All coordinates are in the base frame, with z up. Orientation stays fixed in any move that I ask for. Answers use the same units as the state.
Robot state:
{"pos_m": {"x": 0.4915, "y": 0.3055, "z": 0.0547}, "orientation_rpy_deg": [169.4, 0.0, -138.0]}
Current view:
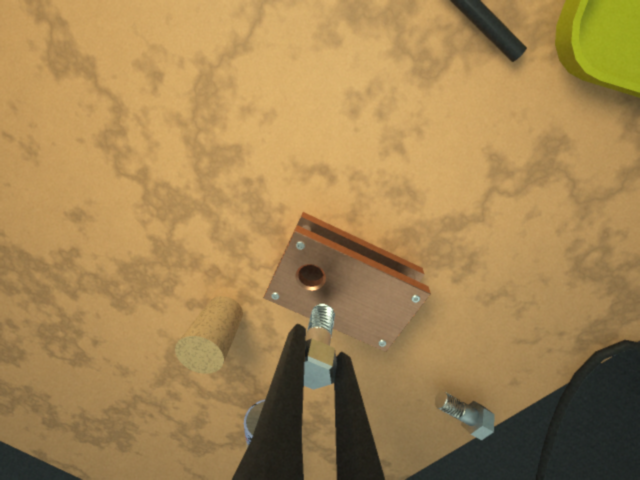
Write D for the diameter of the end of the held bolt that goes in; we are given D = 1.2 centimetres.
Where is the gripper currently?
{"x": 0.4915, "y": 0.3055, "z": 0.0547}

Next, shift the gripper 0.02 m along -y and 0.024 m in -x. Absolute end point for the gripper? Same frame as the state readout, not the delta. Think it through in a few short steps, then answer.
Now at {"x": 0.4915, "y": 0.3055, "z": 0.0547}
Move by {"x": -0.0240, "y": -0.0200, "z": 0.0000}
x: 0.4915 - 0.0240 = 0.4675
y: 0.3055 - 0.0200 = 0.2855
z: 0.0547 + 0.0000 = 0.0547
=> {"x": 0.4675, "y": 0.2855, "z": 0.0547}
